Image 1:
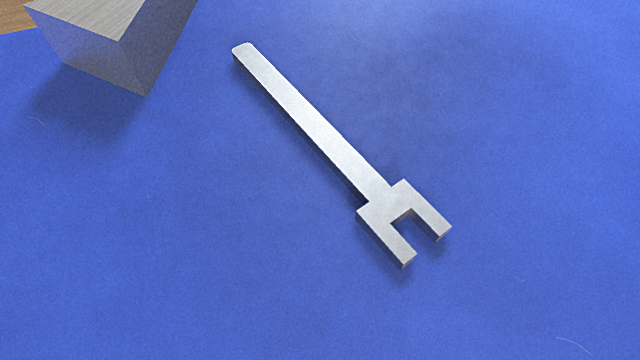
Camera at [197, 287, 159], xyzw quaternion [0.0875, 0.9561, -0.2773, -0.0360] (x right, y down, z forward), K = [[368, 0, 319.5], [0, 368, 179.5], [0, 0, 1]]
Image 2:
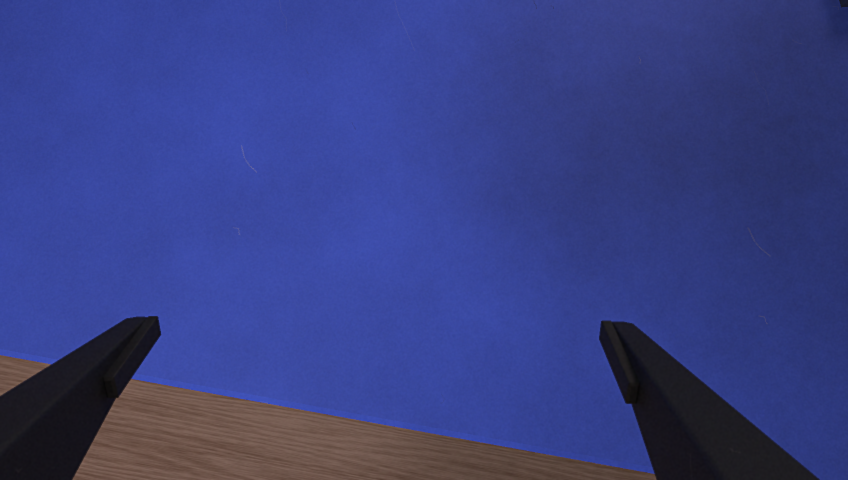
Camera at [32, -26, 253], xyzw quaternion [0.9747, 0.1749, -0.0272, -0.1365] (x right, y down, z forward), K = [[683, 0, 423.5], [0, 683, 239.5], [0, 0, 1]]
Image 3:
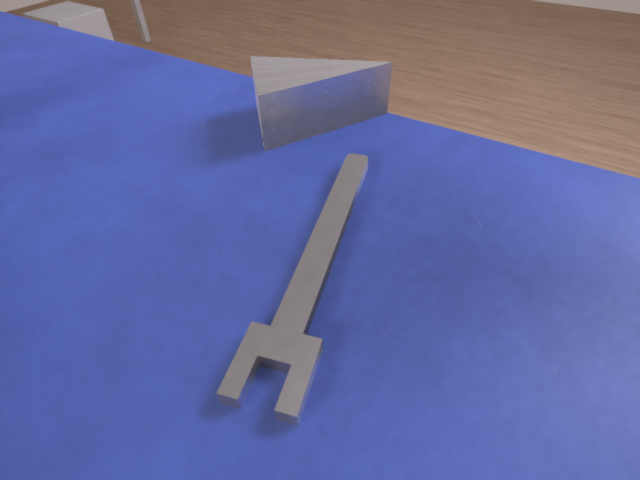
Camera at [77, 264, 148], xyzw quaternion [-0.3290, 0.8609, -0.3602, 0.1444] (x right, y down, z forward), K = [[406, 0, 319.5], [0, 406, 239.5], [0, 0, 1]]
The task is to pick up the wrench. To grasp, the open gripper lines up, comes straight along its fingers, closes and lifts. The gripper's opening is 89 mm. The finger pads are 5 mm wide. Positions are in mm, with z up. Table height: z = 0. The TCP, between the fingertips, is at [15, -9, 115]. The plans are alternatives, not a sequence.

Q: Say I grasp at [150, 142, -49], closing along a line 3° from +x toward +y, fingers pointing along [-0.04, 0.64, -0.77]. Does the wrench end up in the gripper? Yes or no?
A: No

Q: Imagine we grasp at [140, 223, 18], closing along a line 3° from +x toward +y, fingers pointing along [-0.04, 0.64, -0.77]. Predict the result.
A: The fingers miss it, and close on air.

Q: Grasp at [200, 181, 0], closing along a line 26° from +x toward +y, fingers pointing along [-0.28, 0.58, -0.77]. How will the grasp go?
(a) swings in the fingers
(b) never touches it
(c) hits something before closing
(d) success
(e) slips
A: c

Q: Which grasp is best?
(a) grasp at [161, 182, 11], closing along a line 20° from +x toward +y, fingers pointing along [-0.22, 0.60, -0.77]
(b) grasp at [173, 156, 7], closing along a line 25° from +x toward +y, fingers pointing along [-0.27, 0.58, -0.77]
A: (b)

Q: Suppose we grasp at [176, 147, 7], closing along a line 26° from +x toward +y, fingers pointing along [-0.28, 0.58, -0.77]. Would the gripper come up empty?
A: No.
